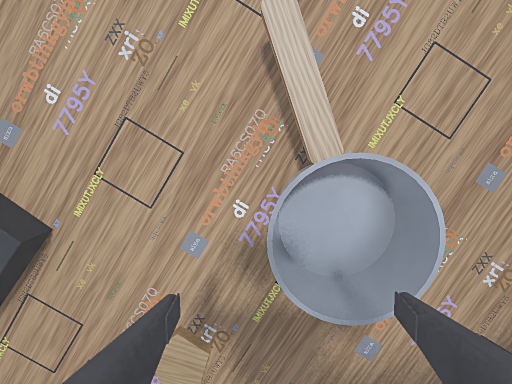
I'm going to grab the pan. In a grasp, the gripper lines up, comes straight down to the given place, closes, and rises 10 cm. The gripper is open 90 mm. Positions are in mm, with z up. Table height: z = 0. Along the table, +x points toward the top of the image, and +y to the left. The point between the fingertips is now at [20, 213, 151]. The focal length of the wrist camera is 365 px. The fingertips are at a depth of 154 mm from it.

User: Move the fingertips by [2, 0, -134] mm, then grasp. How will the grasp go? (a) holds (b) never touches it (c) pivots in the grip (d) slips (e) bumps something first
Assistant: a

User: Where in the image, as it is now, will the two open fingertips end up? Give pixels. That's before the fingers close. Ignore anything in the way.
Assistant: [217, 225] and [332, 224]

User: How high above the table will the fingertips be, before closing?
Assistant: 17 mm

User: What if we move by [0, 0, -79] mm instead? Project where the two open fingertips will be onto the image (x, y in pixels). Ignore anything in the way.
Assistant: [207, 249] and [349, 247]

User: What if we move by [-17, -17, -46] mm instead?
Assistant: [230, 296] and [393, 294]

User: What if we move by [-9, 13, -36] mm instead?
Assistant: [172, 290] and [343, 288]
